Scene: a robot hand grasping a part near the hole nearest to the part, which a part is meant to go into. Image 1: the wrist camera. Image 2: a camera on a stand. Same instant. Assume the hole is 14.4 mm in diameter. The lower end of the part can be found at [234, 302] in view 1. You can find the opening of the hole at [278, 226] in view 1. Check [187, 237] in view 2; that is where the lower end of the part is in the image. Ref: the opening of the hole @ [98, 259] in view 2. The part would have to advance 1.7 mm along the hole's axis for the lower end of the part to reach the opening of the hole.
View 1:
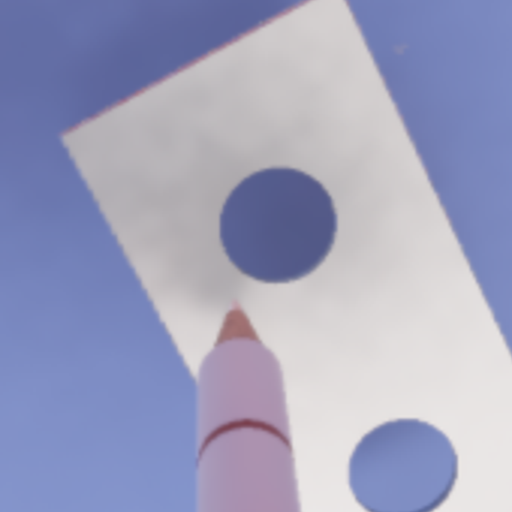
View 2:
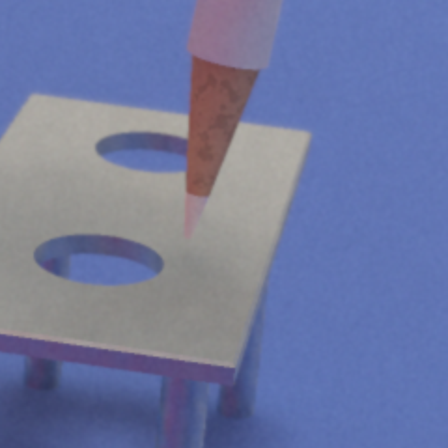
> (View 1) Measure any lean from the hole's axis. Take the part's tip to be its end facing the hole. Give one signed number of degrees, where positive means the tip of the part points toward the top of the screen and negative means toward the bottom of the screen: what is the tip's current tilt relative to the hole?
8

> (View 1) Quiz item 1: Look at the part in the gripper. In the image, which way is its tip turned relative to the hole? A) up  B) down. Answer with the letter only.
A

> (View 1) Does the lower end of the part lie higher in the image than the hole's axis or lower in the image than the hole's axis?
lower

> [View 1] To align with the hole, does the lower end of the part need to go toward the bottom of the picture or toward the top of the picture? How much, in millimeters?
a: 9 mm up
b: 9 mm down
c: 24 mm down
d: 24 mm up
a

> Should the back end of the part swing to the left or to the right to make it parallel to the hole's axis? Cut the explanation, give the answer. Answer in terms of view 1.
right

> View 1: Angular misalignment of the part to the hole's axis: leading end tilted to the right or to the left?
right
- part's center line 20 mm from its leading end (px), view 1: [239, 373]
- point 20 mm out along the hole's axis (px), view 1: [296, 262]
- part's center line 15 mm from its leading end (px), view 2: [215, 109]
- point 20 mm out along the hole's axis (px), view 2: [113, 87]
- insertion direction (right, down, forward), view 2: [-0.10, 0.94, 0.33]
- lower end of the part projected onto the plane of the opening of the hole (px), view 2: [186, 252]
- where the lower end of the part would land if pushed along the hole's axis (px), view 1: [233, 299]

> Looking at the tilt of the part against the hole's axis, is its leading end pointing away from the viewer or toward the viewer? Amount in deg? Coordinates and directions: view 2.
5 degrees toward

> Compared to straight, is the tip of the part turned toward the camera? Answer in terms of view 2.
Yes
